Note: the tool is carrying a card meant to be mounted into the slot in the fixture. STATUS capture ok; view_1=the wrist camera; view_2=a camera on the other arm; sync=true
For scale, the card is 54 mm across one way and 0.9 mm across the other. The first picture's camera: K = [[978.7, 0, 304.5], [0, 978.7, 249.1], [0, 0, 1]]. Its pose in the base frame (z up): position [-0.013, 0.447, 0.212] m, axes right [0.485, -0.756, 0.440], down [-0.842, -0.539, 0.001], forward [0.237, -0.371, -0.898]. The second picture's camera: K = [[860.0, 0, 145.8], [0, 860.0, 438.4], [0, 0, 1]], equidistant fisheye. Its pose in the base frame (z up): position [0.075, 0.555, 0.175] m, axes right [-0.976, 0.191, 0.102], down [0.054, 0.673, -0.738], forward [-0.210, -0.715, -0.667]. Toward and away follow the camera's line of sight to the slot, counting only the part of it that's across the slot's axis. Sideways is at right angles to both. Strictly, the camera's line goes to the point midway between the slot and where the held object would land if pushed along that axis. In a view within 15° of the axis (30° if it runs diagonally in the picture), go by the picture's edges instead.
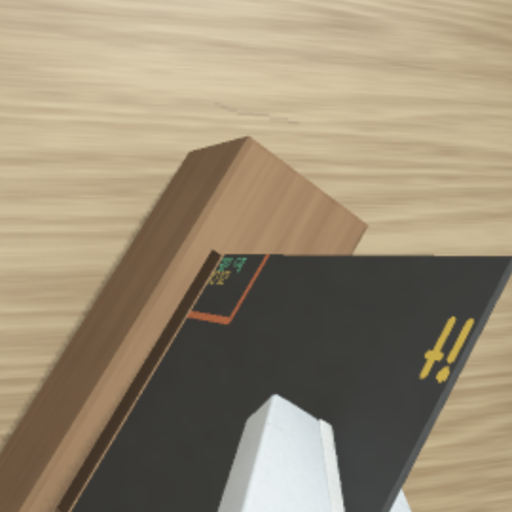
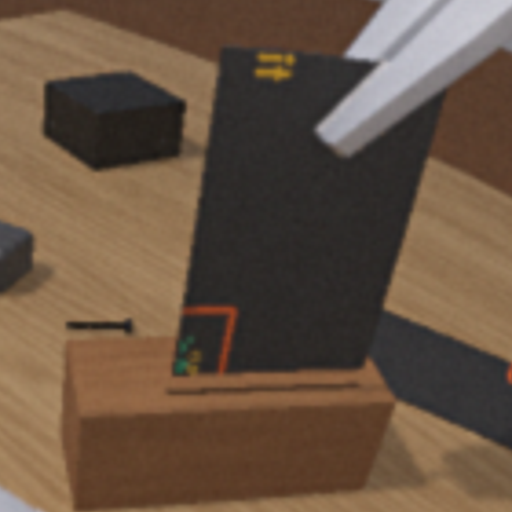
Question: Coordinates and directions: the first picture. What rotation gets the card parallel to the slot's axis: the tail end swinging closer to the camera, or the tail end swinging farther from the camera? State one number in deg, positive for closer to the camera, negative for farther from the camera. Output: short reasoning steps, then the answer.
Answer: If it were straight, the card would be seen about 19° from end-on
It's seen about 18° from end-on
Its tail end leans 19 - 18 = 1° closer to the camera, so its tip points farther from the camera
=> -1

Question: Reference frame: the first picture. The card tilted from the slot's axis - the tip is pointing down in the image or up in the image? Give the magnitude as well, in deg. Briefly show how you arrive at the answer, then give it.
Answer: Tip at (150, 382)
50 mm back along its center line: (260, 426)
If it were straight, that would be at (261, 427)
The difference has a component of 0.3 px up in the image
At about 7.58 px/mm, that's 0.3 / 7.58 = 0.0 mm
Its tail end leans asin(0.0 / 50) = 0° that way
=> 0°
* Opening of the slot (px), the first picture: (141, 378)
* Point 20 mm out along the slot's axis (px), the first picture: (176, 392)
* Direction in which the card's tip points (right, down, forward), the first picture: [-0.44, 0.00, 0.90]
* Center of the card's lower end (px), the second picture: (270, 372)
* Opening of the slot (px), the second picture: (267, 388)
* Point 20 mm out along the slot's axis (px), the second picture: (281, 327)
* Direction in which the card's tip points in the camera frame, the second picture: [-0.10, 0.73, 0.67]
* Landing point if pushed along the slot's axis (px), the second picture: (266, 388)
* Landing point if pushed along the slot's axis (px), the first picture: (141, 378)

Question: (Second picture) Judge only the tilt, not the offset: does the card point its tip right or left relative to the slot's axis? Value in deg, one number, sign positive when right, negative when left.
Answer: 0

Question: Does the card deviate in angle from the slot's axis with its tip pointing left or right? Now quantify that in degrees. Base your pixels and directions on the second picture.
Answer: 0°
